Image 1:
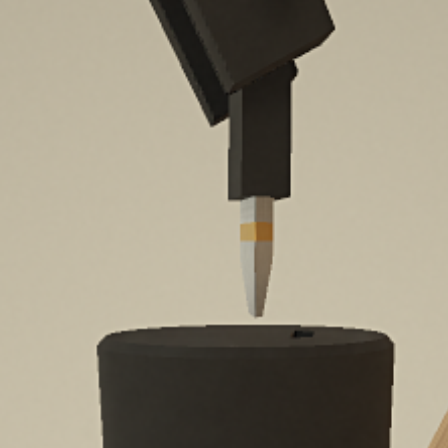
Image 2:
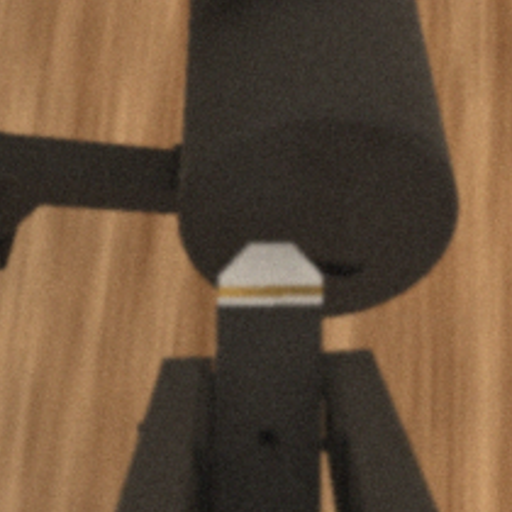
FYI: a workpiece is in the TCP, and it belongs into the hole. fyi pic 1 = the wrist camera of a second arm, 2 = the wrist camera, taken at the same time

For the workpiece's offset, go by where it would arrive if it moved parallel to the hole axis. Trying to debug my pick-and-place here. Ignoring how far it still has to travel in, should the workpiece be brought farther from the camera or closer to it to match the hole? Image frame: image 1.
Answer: Farther
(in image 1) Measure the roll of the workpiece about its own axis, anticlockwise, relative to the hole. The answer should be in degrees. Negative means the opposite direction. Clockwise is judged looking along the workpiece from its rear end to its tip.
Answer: 12
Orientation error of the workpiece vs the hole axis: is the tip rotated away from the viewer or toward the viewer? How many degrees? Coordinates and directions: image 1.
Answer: 2 degrees away
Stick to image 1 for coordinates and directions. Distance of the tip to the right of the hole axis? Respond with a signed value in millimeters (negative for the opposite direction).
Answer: -6.6
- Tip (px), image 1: (256, 315)
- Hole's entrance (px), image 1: (303, 333)
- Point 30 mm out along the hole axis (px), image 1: (306, 102)
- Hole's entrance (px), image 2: (316, 268)
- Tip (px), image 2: (270, 246)
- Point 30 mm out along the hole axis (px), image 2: (328, 422)
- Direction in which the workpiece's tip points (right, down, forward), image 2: [0.01, -0.77, 0.63]
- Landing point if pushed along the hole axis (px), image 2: (270, 232)
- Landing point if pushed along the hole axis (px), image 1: (256, 338)
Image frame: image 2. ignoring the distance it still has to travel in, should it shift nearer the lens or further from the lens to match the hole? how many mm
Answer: further from the lens, 8.1 mm
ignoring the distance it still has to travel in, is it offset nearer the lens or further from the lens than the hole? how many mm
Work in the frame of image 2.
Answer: nearer the lens, 8.1 mm
